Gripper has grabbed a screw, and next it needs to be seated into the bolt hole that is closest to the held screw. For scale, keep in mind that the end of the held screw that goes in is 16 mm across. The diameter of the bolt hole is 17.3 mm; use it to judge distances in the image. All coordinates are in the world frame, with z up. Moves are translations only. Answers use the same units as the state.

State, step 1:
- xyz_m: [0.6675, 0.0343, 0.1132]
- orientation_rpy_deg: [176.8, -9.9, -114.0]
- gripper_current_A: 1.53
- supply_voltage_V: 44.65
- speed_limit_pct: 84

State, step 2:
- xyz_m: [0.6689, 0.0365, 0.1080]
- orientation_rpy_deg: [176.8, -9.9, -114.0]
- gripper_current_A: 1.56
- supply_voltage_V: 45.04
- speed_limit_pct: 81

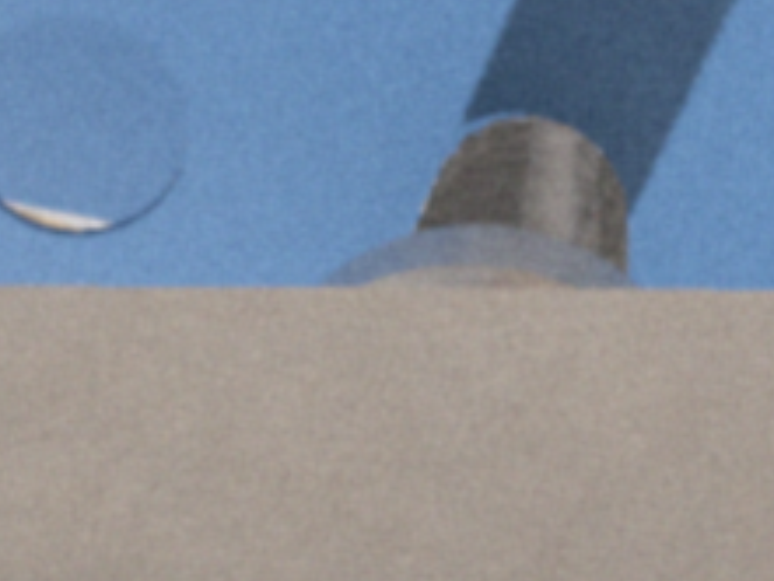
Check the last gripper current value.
1.56 A
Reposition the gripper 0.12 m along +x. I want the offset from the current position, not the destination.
[0.1200, 0.0000, 0.0000]
